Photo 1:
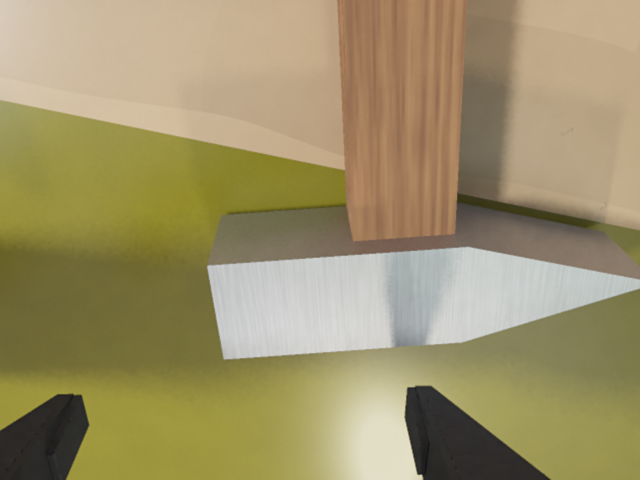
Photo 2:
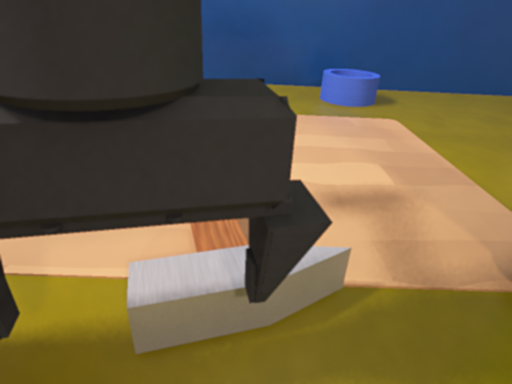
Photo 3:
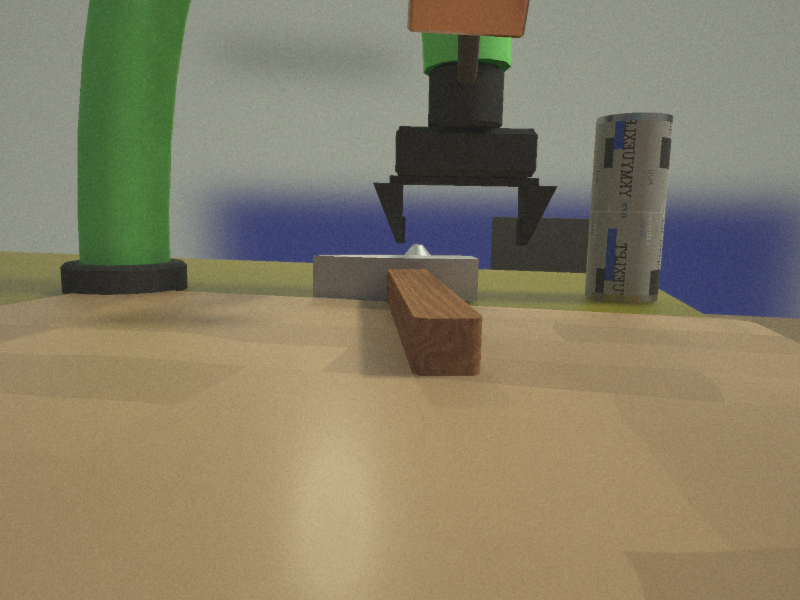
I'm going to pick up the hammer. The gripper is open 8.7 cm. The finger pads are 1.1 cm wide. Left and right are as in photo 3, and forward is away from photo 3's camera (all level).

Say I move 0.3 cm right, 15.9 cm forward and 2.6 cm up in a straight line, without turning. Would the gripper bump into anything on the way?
No.
